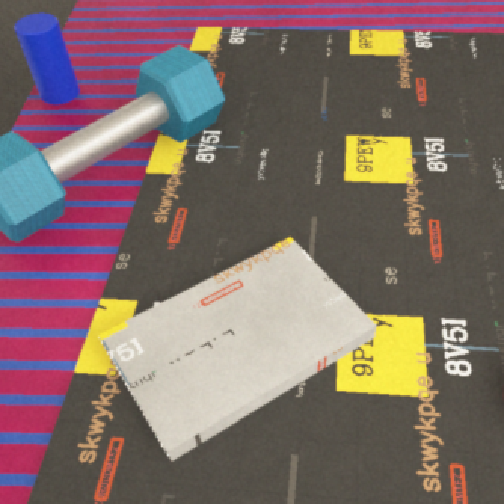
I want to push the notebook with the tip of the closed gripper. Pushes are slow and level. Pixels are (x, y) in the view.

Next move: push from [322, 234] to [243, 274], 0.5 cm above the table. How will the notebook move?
It slides, and turns counterclockwise by about 15° (seen from above).
